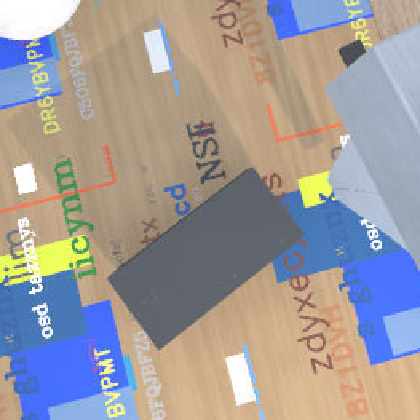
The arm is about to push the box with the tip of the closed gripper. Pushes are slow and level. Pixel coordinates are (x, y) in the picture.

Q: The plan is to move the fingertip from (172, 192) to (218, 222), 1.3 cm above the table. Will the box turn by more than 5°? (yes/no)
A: yes
